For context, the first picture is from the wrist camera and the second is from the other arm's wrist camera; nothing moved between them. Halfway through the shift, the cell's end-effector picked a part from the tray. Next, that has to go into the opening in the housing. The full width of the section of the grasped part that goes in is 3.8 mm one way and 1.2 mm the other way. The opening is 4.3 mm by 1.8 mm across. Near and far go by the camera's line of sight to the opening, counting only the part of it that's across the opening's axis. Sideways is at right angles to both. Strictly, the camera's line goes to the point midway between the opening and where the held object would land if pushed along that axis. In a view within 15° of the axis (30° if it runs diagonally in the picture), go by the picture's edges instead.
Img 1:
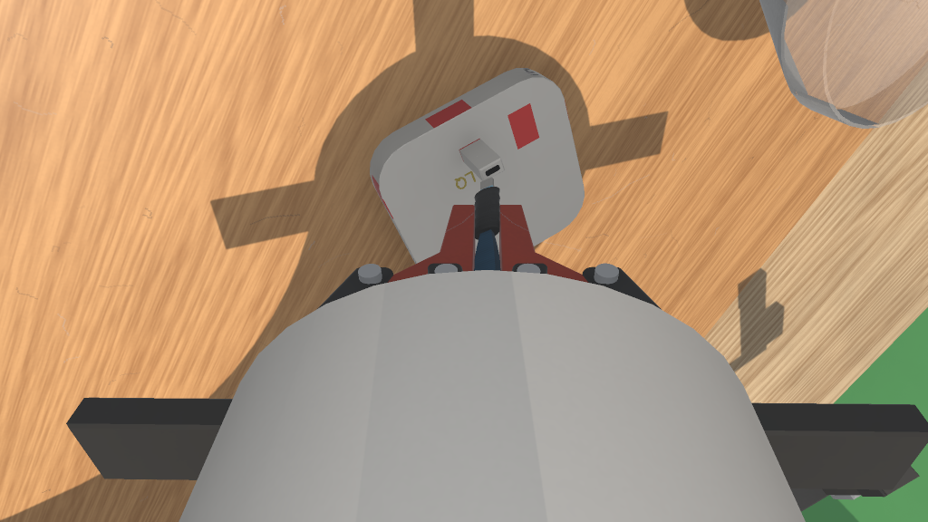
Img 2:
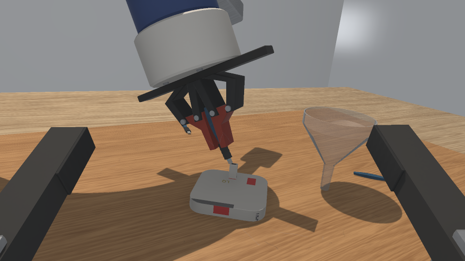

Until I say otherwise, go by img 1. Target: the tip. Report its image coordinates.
(487, 181)

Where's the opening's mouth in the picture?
(492, 170)

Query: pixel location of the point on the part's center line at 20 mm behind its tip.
(487, 233)

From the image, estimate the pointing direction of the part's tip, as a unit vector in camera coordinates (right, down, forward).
[0.03, -0.72, 0.69]

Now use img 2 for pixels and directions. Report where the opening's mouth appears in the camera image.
(233, 164)

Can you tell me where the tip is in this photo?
(230, 163)

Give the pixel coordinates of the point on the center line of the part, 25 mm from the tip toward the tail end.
(219, 138)

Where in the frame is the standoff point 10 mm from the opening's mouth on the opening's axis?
(234, 153)

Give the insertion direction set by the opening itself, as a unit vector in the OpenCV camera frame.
[-0.08, 0.95, 0.32]

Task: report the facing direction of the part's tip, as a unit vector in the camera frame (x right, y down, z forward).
[0.38, 0.89, 0.26]

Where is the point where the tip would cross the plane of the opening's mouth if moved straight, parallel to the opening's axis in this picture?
(230, 164)

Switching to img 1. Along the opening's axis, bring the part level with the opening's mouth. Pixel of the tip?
(485, 179)

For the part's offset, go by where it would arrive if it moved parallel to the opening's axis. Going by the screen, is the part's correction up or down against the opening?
The correction is up on the screen.

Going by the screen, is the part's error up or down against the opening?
The error is down on the screen.

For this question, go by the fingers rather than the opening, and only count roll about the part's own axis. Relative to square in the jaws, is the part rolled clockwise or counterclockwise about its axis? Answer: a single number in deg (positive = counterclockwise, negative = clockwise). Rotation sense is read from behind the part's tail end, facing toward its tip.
29

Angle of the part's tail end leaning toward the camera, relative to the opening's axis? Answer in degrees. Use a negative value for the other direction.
9

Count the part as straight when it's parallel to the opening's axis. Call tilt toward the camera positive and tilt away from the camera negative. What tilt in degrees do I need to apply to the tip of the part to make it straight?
+9°

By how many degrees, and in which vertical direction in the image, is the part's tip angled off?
26° up

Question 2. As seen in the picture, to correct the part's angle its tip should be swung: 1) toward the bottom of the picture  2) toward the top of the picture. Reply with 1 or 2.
1

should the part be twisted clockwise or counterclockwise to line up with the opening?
clockwise

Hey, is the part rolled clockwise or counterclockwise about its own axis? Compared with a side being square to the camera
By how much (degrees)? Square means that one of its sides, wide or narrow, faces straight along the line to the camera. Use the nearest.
29° counterclockwise
